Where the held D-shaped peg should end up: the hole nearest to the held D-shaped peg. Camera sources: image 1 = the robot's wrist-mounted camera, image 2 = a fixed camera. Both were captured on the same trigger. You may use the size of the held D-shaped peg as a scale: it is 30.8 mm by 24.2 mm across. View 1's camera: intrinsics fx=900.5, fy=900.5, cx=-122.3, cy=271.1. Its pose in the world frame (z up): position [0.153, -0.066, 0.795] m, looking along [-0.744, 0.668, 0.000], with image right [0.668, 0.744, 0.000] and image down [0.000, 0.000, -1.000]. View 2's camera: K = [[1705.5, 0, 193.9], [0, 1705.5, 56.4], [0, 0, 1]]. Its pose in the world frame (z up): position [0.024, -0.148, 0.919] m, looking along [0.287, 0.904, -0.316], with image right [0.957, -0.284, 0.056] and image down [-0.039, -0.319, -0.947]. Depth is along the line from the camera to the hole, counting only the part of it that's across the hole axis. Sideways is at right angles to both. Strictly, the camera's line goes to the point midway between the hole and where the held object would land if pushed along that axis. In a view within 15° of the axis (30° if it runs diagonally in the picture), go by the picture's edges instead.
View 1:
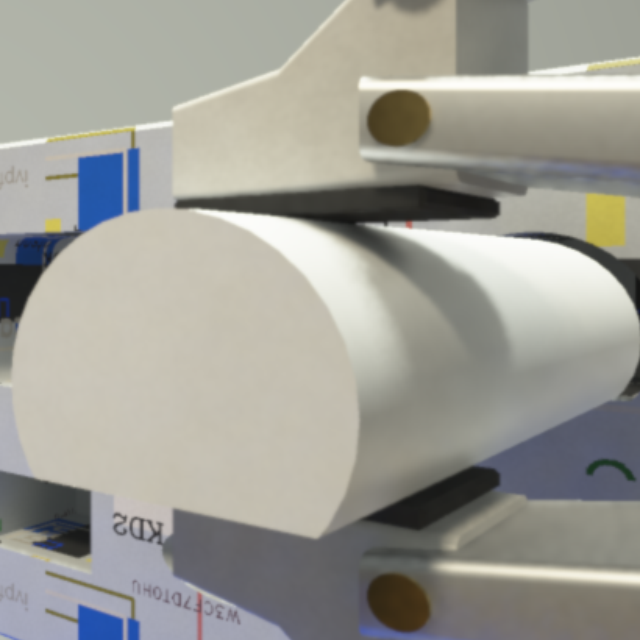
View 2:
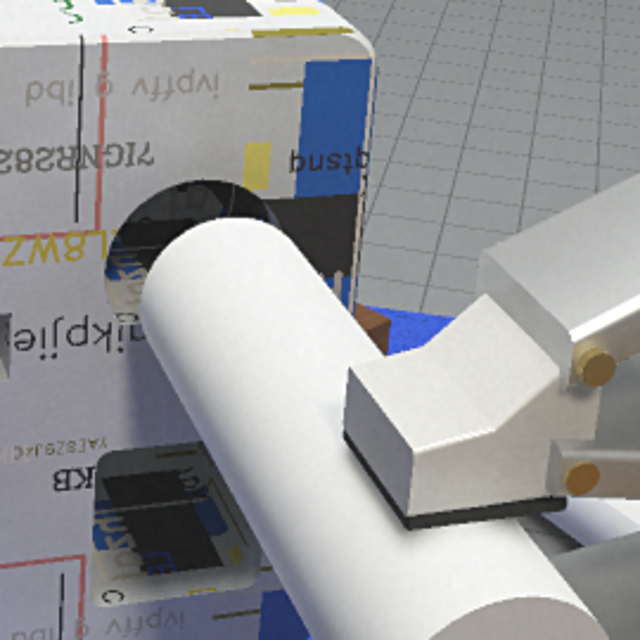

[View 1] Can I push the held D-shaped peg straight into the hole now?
Yes. It's lined up and straight, so slide it straight in.
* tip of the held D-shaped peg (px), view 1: (518, 334)
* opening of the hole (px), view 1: (529, 331)
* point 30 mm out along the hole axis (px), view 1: (477, 340)
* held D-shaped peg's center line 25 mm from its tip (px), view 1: (471, 342)
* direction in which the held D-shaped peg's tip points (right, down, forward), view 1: [0.74, 0.00, 0.67]
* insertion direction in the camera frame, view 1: [0.74, 0.00, 0.67]
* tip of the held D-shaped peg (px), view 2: (224, 297)
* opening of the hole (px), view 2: (196, 266)
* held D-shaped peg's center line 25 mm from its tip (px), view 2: (270, 366)
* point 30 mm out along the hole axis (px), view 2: (247, 344)
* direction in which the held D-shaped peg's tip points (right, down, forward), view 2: [-0.28, -0.32, 0.90]
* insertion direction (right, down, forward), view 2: [-0.28, -0.32, 0.90]
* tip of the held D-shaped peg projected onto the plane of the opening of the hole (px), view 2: (202, 265)
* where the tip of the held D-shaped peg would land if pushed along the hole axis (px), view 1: (538, 331)
